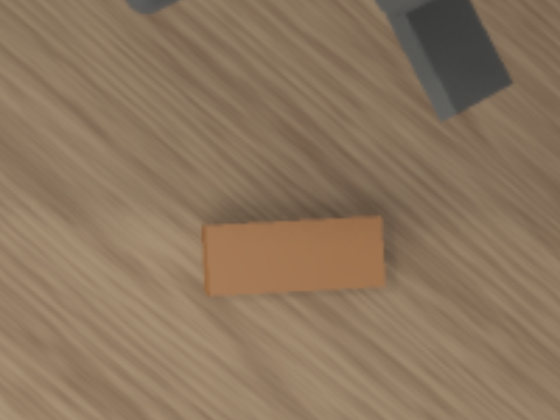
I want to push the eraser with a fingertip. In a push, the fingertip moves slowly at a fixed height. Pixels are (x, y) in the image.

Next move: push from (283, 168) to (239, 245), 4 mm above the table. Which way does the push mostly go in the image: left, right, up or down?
down

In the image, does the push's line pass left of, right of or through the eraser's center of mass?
Left of it

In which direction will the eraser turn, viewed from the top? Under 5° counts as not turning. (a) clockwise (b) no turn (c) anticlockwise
c
